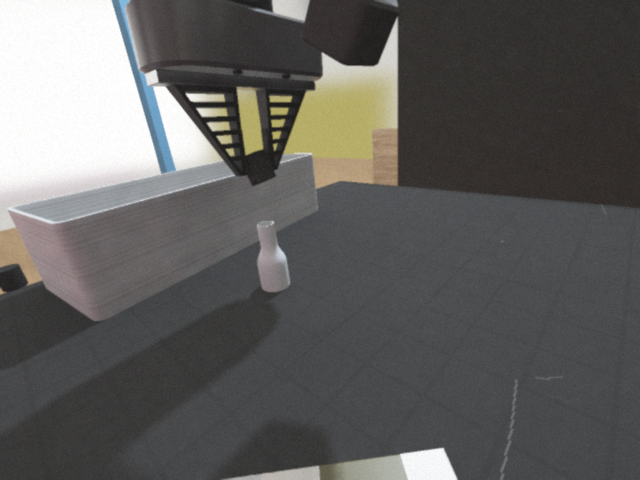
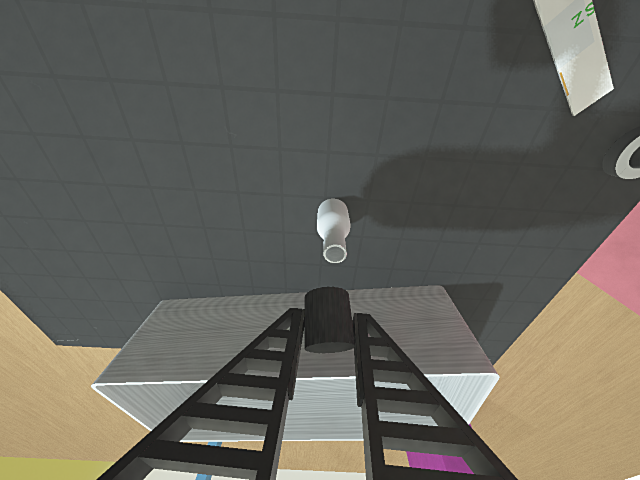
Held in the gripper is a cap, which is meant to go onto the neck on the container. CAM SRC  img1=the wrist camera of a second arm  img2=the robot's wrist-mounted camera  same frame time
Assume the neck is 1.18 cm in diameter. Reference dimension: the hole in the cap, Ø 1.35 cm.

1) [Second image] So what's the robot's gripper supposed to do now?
Swing the cap's tail end 2.8° left and 19.7° toward the camera, pivoting on its leading end. Shift the cap 4.2 mm right and 1.1 mm away from the camera. Then slide it straight on.
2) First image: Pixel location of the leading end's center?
(264, 181)
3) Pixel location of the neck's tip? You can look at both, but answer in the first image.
(265, 223)
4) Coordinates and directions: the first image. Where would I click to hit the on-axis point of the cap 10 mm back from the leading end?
(257, 166)
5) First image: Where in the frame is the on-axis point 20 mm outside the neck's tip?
(260, 194)
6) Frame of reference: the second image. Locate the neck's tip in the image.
(335, 254)
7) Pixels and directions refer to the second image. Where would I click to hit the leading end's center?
(326, 296)
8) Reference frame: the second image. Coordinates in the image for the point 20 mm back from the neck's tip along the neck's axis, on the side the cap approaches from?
(336, 282)
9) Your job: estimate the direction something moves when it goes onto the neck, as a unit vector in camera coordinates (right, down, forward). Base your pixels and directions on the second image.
[0.02, -0.52, 0.85]
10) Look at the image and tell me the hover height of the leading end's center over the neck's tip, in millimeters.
28.2
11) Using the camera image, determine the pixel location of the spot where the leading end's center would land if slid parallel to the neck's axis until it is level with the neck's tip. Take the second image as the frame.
(326, 252)
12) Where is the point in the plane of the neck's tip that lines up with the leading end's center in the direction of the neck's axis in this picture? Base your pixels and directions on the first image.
(271, 221)
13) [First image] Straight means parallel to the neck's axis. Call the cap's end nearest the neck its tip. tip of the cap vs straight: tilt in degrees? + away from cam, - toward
-13.3°
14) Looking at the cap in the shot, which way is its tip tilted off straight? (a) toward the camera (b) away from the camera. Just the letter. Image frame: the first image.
a
